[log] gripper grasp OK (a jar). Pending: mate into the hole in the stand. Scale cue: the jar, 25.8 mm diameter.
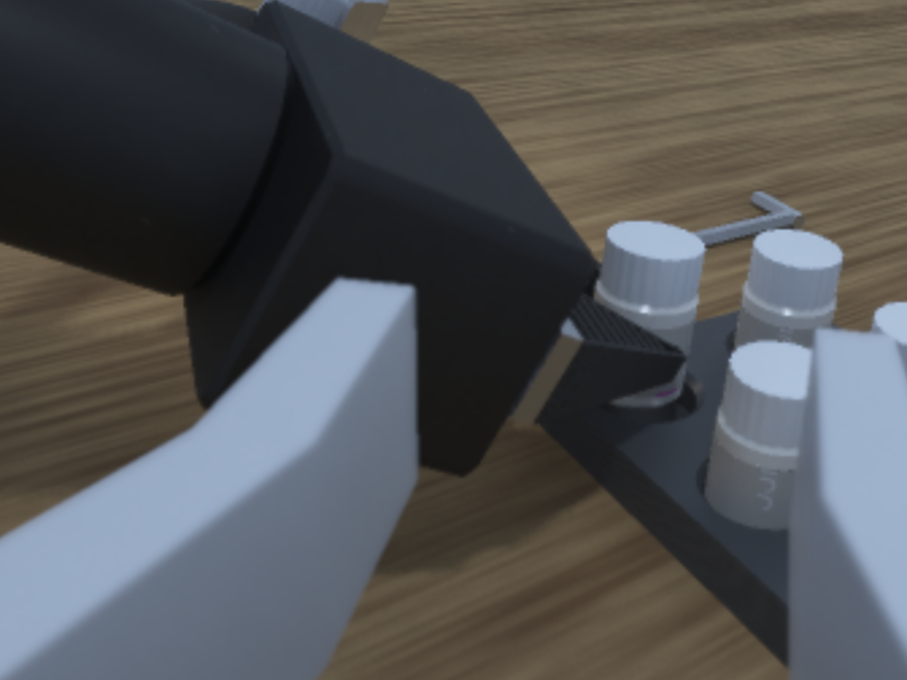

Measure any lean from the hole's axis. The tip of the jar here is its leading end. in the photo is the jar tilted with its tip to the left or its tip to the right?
left

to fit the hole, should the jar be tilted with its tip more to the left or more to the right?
right

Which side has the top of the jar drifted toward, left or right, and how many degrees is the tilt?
Right, 2°

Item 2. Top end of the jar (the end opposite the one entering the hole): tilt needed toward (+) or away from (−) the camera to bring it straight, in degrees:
4°

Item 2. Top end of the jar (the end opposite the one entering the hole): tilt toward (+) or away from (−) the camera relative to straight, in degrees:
-4°

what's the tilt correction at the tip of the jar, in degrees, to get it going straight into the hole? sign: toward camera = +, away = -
-4°

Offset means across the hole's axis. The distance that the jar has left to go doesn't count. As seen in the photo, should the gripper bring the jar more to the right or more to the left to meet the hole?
It should bring it more to the right.
